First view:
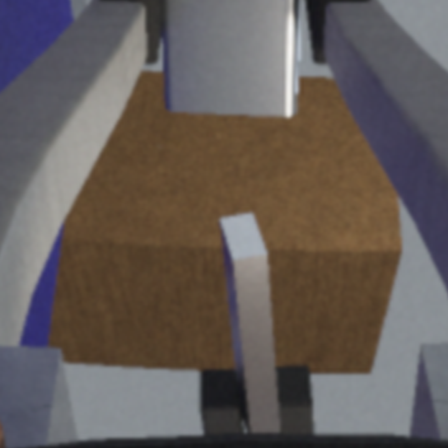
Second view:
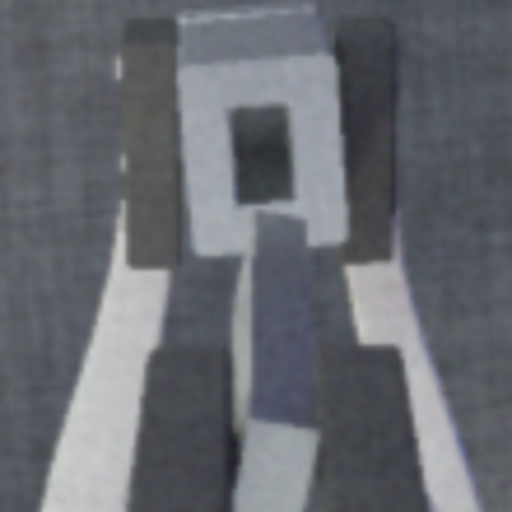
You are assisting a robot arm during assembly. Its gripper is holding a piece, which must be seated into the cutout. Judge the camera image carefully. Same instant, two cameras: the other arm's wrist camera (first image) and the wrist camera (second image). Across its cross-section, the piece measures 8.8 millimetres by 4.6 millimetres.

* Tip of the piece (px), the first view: (243, 235)
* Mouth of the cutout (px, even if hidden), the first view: (235, 70)
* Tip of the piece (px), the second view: (270, 261)
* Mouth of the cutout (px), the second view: (263, 156)
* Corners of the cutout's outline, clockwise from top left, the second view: (229, 110), (289, 104), (297, 202), (238, 207)
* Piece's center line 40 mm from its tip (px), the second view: (272, 467)
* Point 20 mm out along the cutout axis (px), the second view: (274, 227)
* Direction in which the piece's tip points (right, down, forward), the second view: [-0.14, -0.37, 0.92]
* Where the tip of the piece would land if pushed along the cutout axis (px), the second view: (257, 165)
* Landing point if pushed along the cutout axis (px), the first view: (241, 74)
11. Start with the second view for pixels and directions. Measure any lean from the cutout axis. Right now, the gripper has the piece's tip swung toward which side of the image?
Right
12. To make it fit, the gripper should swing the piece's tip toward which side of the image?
Left
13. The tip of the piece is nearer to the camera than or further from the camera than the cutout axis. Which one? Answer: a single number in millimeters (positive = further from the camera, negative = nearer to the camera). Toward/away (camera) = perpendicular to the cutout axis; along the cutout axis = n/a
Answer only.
0.8
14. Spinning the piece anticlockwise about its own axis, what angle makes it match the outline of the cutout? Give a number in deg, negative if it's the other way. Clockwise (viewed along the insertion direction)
16
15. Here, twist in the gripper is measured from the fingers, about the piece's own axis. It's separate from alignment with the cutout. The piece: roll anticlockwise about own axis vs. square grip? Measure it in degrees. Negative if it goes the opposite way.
-12
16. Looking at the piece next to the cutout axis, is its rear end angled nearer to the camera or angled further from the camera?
Nearer
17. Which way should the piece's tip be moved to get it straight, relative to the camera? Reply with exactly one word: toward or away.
toward
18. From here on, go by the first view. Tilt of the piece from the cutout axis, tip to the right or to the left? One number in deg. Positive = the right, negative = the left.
-3
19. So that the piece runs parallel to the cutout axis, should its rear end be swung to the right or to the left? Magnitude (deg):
Left, 3°
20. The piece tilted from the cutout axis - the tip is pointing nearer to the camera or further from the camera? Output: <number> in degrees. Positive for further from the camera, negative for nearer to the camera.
-1
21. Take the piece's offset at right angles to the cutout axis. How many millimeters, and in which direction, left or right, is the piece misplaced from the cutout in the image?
0.7 mm, right
